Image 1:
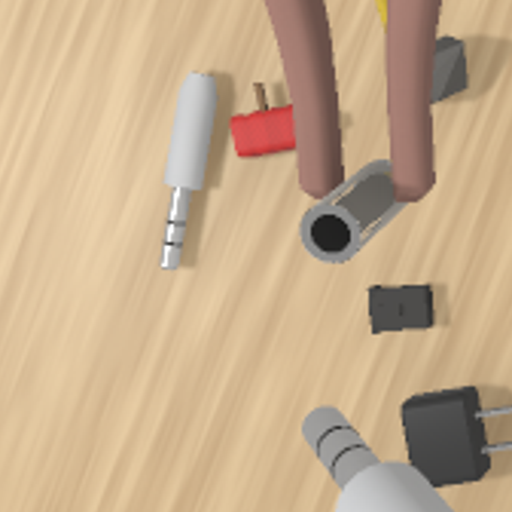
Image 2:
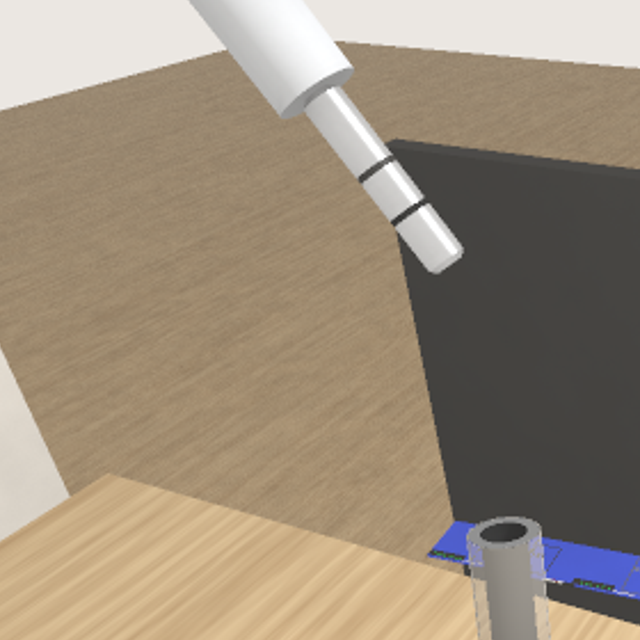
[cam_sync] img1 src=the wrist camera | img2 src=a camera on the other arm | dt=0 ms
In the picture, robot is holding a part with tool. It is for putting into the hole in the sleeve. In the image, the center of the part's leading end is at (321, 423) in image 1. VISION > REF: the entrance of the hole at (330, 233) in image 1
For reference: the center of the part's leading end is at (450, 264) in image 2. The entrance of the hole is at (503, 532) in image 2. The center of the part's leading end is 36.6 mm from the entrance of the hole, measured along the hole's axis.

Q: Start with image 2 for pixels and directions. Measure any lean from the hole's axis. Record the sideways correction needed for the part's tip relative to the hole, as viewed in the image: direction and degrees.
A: Left, 32°
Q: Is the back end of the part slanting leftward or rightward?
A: It slants leftward.
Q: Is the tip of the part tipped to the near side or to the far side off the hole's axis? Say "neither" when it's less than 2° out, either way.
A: Near side
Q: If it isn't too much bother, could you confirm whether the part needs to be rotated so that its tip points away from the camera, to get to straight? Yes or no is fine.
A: Yes
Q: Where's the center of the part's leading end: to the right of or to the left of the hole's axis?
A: Left
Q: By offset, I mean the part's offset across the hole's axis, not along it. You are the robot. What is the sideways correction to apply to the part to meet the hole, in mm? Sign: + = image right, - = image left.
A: +4 mm
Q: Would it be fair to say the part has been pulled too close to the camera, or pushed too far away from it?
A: pushed
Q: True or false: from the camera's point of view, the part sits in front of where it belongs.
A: False
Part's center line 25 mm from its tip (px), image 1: (372, 491)
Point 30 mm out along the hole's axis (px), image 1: (267, 289)
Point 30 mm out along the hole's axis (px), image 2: (483, 337)
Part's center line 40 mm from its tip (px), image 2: (270, 31)
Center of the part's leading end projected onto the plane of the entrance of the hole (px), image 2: (474, 483)
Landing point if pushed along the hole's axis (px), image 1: (389, 337)
